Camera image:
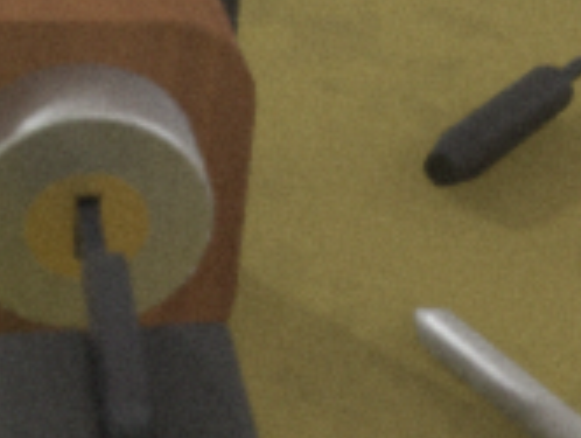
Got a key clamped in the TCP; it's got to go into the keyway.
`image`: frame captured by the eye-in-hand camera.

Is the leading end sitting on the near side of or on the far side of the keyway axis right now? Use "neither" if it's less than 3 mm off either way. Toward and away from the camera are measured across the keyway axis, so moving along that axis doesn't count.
neither
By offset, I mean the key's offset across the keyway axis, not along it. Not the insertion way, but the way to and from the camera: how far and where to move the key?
0.8 mm farther from the camera
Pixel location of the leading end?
(87, 221)
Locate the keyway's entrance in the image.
(87, 226)
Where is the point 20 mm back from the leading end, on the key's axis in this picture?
(103, 332)
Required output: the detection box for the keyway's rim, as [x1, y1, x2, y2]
[72, 193, 102, 259]
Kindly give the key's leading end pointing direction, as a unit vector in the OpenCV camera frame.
[-0.12, -0.50, 0.86]
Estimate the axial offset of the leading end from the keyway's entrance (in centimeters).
0.02 cm
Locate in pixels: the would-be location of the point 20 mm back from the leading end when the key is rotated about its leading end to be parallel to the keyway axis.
(108, 332)
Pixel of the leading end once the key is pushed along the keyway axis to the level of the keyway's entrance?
(87, 220)
